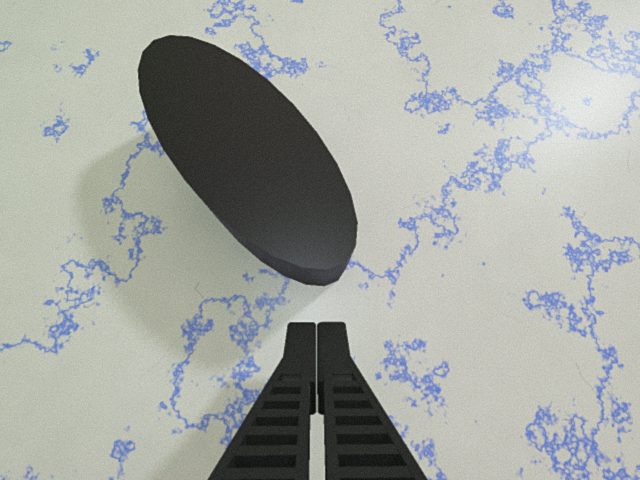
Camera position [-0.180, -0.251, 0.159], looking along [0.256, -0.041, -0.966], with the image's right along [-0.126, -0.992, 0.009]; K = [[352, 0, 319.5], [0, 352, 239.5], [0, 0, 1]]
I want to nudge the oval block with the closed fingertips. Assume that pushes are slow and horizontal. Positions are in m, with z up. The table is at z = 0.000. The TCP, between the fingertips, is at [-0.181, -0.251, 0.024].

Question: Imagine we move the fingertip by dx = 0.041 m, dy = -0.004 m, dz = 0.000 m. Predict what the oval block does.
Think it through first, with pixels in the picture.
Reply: The push goes from [316, 336] to [314, 228].
In the picture, it goes mostly up.
The center of mass is at [251, 167].
The push's line passes right of the center of mass.
Pushing up, right of the center of mass, turns it counterclockwise.
Answer: It slides, and turns counterclockwise by about 10° (seen from above).

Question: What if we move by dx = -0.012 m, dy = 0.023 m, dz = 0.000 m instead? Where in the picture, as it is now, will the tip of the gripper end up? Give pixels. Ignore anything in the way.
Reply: [256, 378]

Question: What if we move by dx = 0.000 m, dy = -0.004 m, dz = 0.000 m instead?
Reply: [328, 334]

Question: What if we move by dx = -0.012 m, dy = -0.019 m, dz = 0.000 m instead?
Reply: [373, 364]

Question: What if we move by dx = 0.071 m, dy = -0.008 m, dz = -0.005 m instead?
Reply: [313, 167]
